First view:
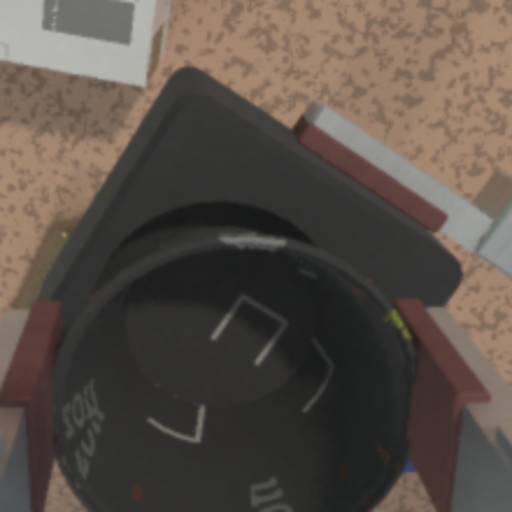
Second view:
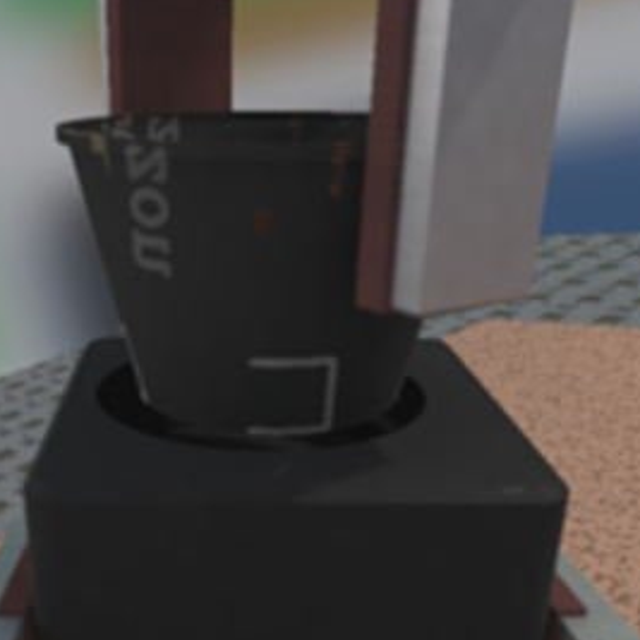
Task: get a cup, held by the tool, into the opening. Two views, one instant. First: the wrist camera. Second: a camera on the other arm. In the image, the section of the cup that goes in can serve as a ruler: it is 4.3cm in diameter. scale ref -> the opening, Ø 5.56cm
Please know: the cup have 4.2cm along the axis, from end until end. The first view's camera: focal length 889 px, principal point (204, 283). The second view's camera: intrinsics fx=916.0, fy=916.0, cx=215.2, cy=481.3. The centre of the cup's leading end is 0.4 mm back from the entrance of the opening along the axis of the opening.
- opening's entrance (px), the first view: (216, 325)
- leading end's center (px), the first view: (220, 321)
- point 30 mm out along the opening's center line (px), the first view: (225, 387)
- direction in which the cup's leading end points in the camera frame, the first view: [-0.05, -0.35, 0.93]
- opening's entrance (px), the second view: (260, 388)
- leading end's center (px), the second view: (268, 386)
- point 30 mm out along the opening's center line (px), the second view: (264, 205)
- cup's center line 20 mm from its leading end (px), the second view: (271, 268)
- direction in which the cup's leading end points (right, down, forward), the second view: [0.00, 0.90, 0.43]
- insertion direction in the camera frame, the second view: [0.00, 0.91, 0.42]
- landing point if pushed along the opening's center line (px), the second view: (268, 388)
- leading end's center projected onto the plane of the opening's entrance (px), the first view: (220, 320)
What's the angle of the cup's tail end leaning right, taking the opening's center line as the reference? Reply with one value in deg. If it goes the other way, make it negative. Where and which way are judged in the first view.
0
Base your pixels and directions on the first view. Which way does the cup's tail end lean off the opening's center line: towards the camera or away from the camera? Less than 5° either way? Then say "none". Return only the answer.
none
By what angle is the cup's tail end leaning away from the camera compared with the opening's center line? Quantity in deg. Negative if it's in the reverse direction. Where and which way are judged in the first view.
1
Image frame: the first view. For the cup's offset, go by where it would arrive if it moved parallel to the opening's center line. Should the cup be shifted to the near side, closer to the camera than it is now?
No
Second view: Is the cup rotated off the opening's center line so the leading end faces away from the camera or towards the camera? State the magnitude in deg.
away, 1°
